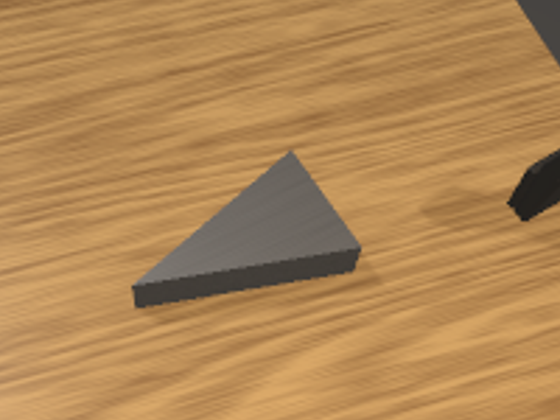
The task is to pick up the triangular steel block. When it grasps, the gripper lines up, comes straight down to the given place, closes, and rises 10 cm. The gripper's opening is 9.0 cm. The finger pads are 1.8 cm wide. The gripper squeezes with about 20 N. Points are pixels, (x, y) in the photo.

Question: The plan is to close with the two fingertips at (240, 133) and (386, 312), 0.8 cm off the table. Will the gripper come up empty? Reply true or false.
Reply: false
